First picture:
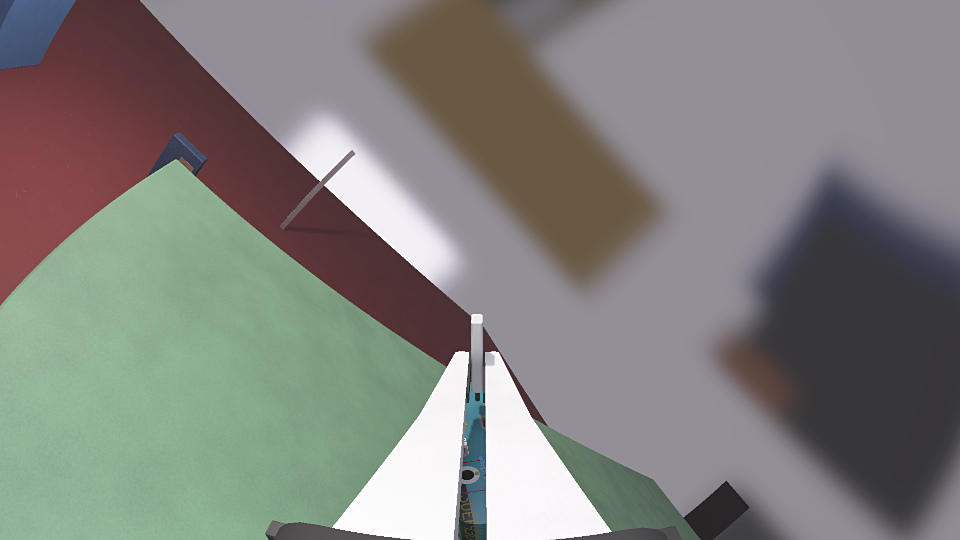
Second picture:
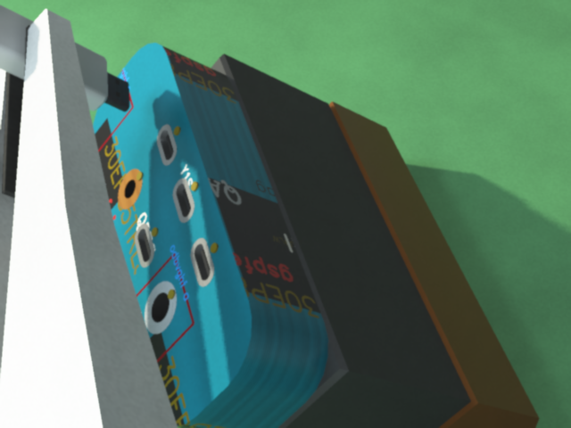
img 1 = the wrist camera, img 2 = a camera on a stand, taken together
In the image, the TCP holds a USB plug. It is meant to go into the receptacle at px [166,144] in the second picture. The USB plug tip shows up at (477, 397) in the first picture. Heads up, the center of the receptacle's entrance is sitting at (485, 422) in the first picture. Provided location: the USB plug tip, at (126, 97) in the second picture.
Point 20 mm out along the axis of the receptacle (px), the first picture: (484, 392)
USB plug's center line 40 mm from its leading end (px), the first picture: (476, 330)
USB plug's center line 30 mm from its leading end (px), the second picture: (5, 39)
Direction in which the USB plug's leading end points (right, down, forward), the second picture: [0.72, 0.32, 0.61]
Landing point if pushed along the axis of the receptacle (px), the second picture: (151, 107)
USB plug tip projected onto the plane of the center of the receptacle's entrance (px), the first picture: (478, 406)

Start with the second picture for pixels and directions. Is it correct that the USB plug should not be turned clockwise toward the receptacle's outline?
Yes

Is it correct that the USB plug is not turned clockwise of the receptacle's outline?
No

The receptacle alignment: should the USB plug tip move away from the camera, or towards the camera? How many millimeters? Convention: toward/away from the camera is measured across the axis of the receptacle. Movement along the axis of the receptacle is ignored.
Towards, 12.5 mm

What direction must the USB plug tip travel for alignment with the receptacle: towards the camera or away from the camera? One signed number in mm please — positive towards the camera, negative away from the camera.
12.5

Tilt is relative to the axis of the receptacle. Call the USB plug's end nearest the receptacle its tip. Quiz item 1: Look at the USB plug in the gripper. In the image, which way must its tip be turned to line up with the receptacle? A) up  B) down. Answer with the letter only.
A

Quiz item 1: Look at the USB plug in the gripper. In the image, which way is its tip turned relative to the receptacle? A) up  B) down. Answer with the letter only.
B

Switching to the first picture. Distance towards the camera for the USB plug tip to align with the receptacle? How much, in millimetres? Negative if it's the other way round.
13.6
